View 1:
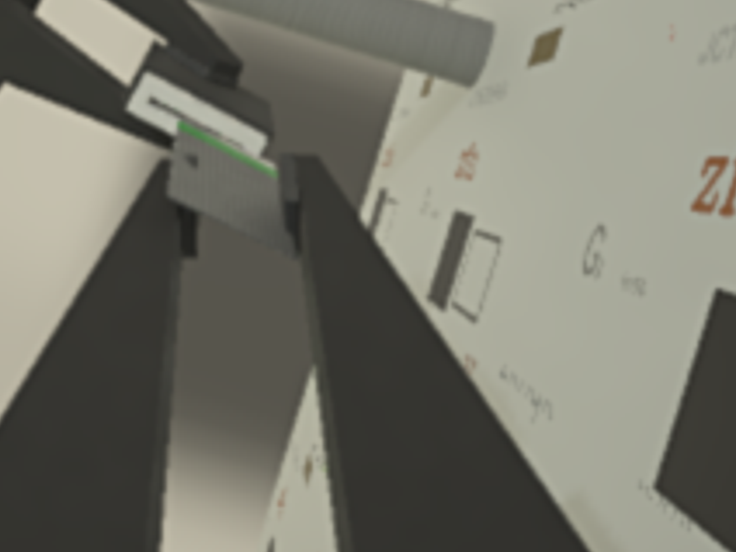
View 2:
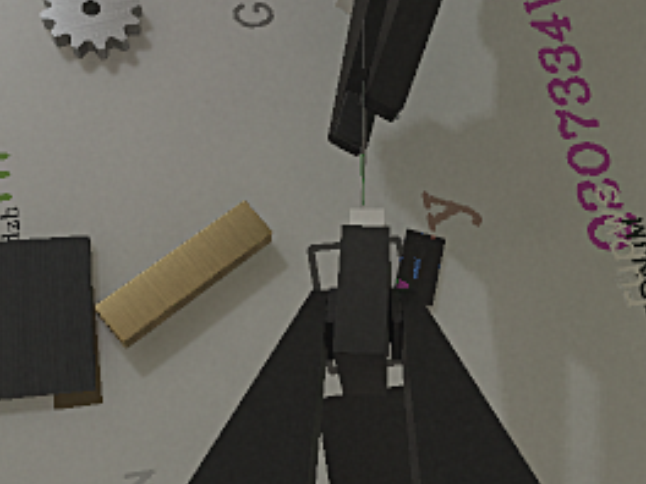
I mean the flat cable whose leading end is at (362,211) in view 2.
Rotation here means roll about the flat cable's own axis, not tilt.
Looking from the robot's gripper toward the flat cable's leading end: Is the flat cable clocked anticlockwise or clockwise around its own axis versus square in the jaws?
Clockwise
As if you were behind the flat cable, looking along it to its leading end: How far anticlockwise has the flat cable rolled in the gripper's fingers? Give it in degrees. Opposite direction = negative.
-29.6
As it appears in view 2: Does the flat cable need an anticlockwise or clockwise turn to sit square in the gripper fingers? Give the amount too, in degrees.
Clockwise, 29.6°
